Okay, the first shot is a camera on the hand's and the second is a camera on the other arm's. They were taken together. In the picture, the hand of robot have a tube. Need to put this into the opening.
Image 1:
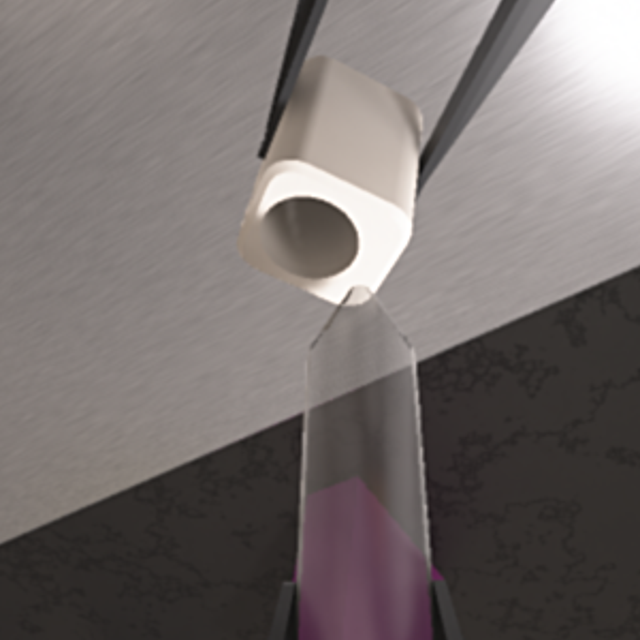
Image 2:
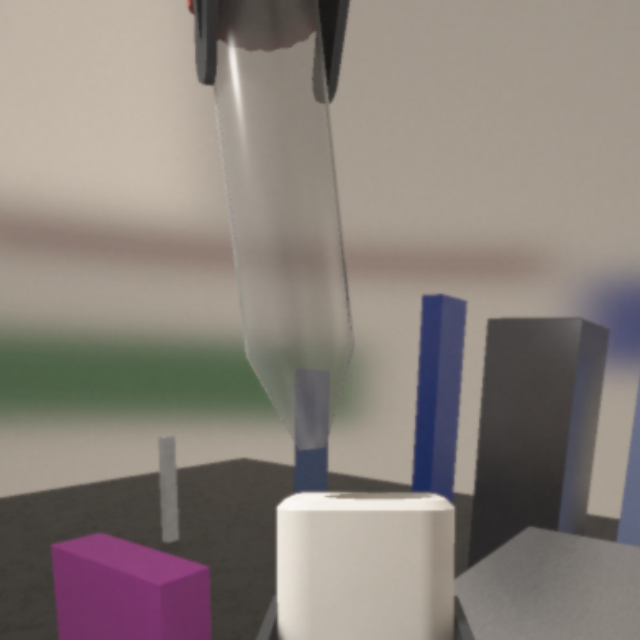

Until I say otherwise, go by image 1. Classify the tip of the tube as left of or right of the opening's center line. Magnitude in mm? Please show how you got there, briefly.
Leading end at (359, 294), opening at (309, 239)
Gap along the axis ≈ 11.5 mm
Pushed straight in, it lands at (364, 264)
Its miss has a component of 59.1 px right
Scale that way ≈ 3.83 px/mm
Offset = 59.1 / 3.83 = 15.4 mm
=> 15.4 mm right

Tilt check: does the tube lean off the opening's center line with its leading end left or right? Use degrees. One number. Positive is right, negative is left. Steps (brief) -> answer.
Leading end at (359, 294)
50 mm back along its center line: (362, 452)
If it were straight, that would be at (334, 452)
The difference has a component of 27.0 px right
At about 4.62 px/mm, that's 27.0 / 4.62 = 5.8 mm
Its tail end leans asin(5.8 / 50) = 7° that way, so its leading end points left
=> -7

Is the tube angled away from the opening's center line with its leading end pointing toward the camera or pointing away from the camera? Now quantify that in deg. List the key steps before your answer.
Leading end at (359, 294)
50 mm back along its center line: (362, 452)
If it were straight, that would be at (334, 452)
The difference has a component of 3.7 px toward the camera
At about 2.72 px/mm, that's 3.7 / 2.72 = 1.4 mm
Its tail end leans asin(1.4 / 50) = 2° that way, so its leading end points away from the camera
=> 2° away

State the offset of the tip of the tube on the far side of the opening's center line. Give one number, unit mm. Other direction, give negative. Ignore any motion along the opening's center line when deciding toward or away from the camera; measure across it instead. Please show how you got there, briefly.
Image 1: leading end at (359, 294), opening at (309, 239)
Image 2: leading end at (312, 448), opening at (378, 496)
Let g be the gap along the axis, d the offset away from image 1's camera, and s the offset to the right in image 1
s ≈ 15.4 mm
In image 1 it looks 9.8 mm out along the axis: 0.63 g + 0.77 d - 0.05 s = 9.8
In image 2 it looks 11.5 mm out along the axis: 1.0 g + 0.05 d - 0.02 s = 11.5
Solving: g = 11.6 mm, d = 4.2 mm
=> +4.2
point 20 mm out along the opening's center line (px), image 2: (378, 413)
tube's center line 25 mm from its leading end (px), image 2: (300, 343)
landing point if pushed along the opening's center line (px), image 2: (312, 496)

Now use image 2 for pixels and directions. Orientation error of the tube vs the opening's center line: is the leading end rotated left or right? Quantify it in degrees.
6° right
